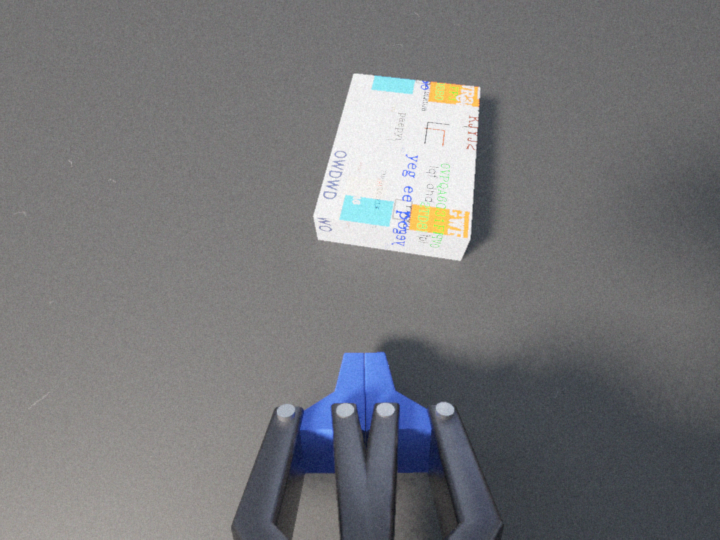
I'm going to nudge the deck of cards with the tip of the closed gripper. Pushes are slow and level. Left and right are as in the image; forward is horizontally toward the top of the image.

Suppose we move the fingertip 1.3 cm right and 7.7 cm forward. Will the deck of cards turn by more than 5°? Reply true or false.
false
